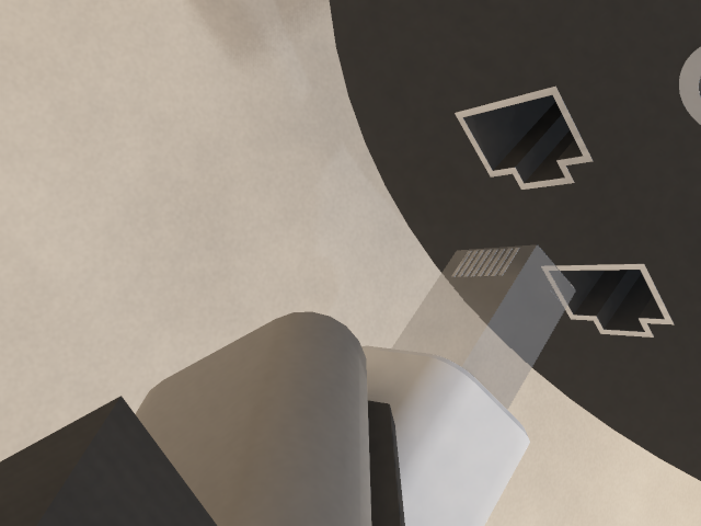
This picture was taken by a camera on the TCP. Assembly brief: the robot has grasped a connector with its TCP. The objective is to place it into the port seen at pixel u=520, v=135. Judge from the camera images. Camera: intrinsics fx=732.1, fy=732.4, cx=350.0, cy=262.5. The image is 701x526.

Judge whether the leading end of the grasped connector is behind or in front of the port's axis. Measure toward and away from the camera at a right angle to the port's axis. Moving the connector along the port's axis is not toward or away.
Behind
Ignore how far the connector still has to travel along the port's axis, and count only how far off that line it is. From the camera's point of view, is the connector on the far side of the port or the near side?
The far side
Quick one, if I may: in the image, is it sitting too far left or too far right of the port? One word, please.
right
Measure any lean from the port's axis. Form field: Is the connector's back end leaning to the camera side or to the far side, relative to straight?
The back end leans 7° to the far side.
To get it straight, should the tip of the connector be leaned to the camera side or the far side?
Lean it 7° to the far side.
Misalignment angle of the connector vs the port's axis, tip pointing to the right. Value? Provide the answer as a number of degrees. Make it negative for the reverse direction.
-6
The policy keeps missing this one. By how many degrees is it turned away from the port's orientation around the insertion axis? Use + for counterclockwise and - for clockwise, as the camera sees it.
4°
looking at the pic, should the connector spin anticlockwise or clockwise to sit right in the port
clockwise
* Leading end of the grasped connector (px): [514, 267]
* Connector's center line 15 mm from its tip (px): [438, 389]
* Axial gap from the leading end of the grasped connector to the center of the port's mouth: 11.0 mm
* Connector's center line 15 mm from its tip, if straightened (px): [430, 373]
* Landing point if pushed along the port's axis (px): [566, 202]
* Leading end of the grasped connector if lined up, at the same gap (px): [463, 198]
